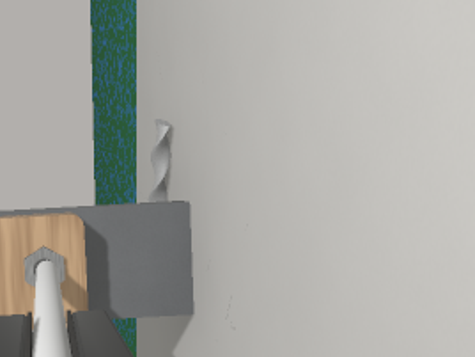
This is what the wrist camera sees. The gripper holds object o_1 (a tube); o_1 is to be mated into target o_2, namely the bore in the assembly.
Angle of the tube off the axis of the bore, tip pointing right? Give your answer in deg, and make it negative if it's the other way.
0
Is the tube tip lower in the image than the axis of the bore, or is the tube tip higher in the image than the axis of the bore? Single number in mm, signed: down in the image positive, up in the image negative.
0
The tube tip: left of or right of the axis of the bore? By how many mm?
Right, 1 mm
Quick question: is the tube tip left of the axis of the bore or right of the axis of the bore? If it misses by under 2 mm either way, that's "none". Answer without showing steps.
none
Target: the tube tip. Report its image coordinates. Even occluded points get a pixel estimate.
[47, 271]
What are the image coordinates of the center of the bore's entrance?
[44, 269]
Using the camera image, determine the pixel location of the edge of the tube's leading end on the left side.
[36, 271]
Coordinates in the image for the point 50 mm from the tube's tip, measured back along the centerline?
[48, 300]
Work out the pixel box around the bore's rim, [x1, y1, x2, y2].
[33, 258, 55, 280]
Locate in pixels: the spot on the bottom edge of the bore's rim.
[44, 280]
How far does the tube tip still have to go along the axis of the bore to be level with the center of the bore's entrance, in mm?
Hard to tell from nearly end-on: probably 0 to 17 mm. A look from the side would settle it.
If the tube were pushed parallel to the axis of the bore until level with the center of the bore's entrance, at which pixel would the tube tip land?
[46, 269]
